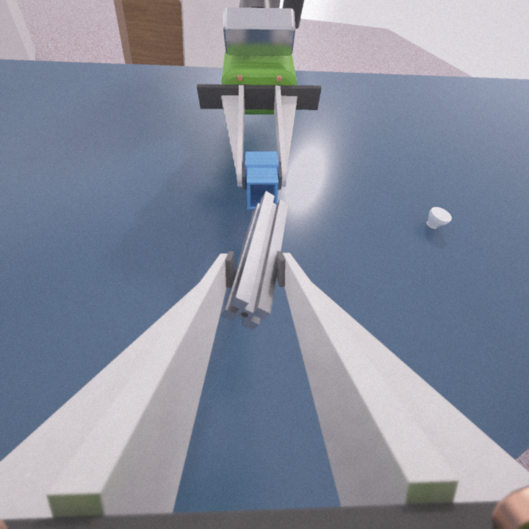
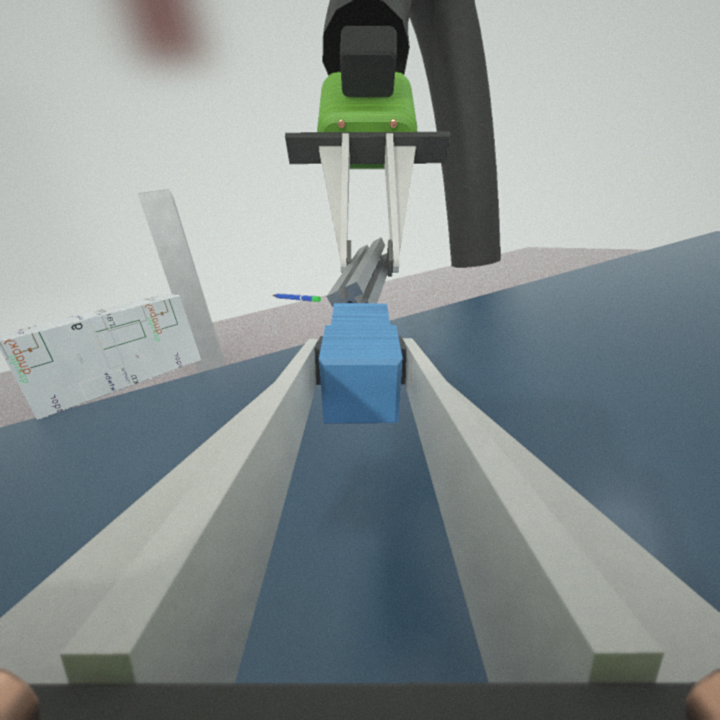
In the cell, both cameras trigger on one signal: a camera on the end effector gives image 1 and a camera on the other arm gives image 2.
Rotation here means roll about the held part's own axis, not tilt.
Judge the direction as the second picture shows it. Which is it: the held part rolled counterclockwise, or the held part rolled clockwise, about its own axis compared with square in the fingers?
Counterclockwise
